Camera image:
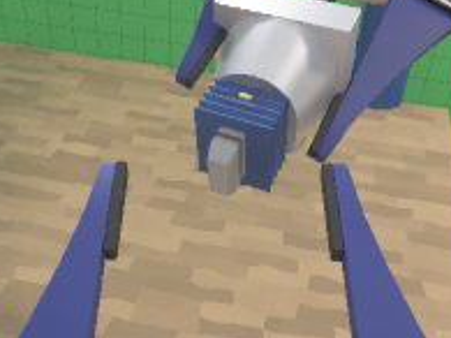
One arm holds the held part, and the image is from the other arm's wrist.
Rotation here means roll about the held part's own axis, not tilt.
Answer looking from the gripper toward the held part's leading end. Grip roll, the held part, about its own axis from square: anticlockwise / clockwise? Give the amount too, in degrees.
clockwise, 20°
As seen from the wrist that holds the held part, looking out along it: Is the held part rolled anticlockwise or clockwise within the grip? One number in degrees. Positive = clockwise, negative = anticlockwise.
20
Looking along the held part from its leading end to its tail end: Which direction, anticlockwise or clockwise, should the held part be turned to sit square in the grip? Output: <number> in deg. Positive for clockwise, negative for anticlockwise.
20
